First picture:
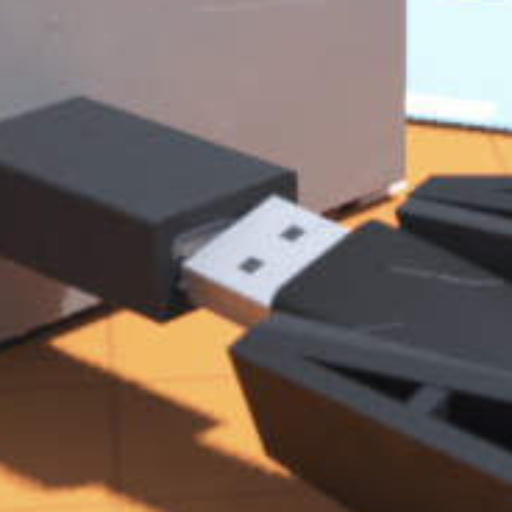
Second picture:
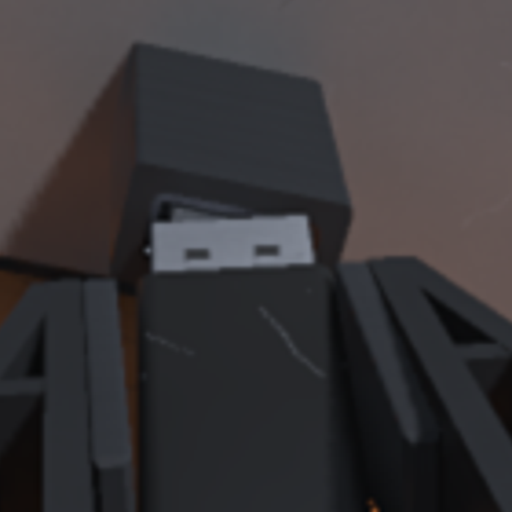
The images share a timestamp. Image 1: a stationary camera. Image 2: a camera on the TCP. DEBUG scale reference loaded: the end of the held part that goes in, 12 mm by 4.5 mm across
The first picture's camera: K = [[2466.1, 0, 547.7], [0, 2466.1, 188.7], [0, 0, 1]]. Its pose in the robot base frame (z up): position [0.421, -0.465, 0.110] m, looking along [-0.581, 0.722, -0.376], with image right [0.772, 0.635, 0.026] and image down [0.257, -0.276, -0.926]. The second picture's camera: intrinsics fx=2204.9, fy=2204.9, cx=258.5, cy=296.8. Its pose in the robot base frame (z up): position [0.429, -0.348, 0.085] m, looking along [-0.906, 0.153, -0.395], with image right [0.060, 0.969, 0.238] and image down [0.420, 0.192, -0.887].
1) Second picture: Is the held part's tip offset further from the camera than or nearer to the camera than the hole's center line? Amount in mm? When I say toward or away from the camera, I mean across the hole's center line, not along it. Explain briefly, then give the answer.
The second picture: tip at (230, 244), hole at (231, 242)
The first picture: tip at (230, 247), hole at (228, 246)
Let g be the gap along the axis, d the offset away from the second picture's camera, and s the offset to the right in the second picture
s ≈ -0.1 mm
In the second picture it looks 0.1 mm out along the axis: 0.4 g + 0.92 d = 0.1
In the first picture it looks 0.2 mm out along the axis: 0.74 g + 0.53 d + 0.41 s = 0.2
Solving: g = 0.4 mm, d = 0.0 mm
=> 0.0 mm
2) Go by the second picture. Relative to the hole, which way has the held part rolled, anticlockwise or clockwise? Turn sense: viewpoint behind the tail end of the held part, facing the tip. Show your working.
Across its tip, its midline runs from (153, 248) to (307, 239)
Matched to the hole, that would run from (154, 229) to (304, 258)
So it's rolled about 16° anticlockwise
=> Anticlockwise
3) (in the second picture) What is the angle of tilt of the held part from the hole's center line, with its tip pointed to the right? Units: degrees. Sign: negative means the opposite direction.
1
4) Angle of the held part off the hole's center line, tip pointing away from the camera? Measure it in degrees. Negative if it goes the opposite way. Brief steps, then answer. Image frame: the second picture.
Tip at (230, 244)
30 mm back along its center line: (248, 454)
If it were straight, that would be at (252, 426)
The difference has a component of 27.9 px further from the camera
At about 13.38 px/mm, that's 27.9 / 13.38 = 2.1 mm
Its tail end leans asin(2.1 / 30) = 4° that way, so its tip points nearer to the camera
=> -4
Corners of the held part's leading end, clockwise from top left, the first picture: (178, 264), (272, 193), (280, 232), (187, 303)
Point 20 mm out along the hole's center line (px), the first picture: (392, 309)
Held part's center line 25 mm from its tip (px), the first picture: (439, 346)
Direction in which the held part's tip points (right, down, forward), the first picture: [-0.77, -0.32, 0.55]
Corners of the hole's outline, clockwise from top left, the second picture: (161, 199), (314, 230), (299, 284), (147, 254)
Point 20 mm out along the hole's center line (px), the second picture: (244, 356)
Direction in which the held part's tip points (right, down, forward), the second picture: [-0.05, -0.48, 0.87]
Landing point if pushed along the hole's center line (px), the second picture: (229, 242)
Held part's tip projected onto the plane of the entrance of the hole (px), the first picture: (228, 246)
